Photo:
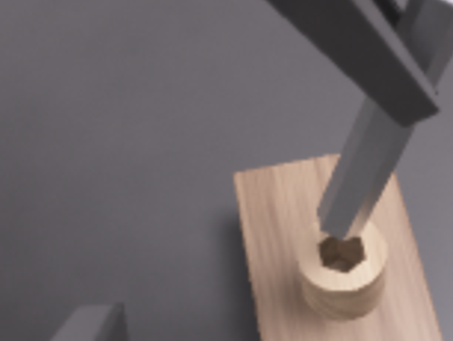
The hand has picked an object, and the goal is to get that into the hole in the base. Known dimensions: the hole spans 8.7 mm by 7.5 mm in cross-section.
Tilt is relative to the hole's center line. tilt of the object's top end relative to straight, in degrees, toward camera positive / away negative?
-5°
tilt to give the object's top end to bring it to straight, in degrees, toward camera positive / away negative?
+5°
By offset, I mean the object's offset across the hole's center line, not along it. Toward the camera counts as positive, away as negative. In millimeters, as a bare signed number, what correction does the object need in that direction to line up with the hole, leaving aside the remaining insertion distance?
2
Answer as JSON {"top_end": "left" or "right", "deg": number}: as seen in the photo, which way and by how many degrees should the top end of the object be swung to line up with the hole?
{"top_end": "left", "deg": 18}
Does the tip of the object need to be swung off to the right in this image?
Yes.
